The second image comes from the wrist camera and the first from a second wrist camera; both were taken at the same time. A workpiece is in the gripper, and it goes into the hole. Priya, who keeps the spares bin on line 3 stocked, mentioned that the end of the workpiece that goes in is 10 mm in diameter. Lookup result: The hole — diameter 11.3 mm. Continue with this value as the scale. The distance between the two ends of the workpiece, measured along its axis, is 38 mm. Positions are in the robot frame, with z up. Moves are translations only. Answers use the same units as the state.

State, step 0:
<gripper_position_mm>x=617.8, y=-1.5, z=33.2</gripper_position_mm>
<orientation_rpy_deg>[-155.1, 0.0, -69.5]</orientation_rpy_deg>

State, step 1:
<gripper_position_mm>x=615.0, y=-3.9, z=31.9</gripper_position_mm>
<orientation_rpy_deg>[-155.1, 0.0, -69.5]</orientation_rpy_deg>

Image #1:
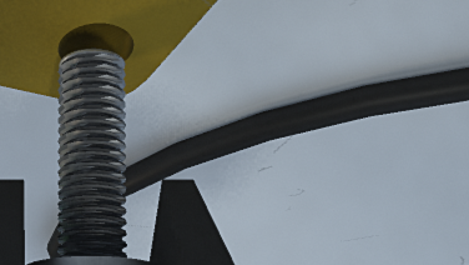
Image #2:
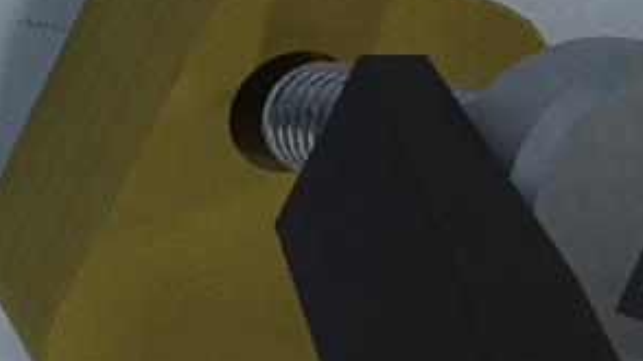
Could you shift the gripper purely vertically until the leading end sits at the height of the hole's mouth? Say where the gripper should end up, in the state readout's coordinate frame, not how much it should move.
x=615.0, y=-3.9, z=29.6
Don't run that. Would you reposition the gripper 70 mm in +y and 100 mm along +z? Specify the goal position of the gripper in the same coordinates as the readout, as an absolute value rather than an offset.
x=615.0, y=66.1, z=131.9
